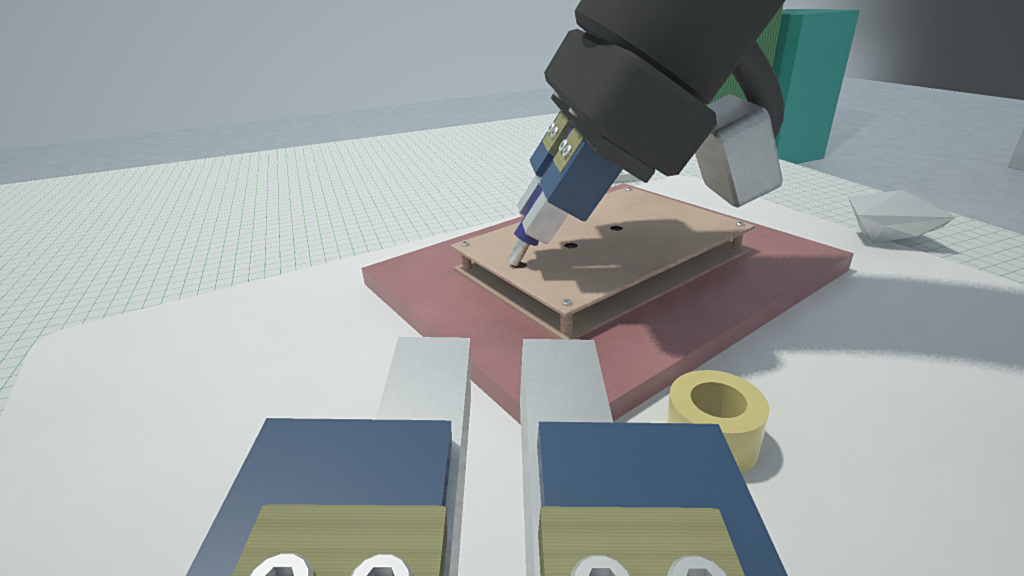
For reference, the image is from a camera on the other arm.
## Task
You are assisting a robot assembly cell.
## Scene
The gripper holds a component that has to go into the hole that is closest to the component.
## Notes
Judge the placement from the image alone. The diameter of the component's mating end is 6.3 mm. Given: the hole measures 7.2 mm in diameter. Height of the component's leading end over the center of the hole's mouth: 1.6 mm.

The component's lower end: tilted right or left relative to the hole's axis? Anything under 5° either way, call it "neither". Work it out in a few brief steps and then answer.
Lower end at (512, 262)
10 mm back along its center line: (522, 245)
If it were straight, that would be at (511, 244)
The difference has a component of 10.4 px right
At about 2.1 px/mm, that's 10.4 / 2.1 = 5.0 mm
Its top leans asin(5.0 / 10) = 30° that way, so its lower end points left
Final answer: left

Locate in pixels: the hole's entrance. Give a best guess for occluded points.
(519, 265)

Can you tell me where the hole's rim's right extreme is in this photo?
(526, 264)

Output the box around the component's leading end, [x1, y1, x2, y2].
[506, 259, 518, 266]

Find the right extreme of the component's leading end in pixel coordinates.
(518, 265)

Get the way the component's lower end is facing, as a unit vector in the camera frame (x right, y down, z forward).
[-0.46, 0.82, 0.34]

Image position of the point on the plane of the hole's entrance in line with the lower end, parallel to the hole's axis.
(512, 265)
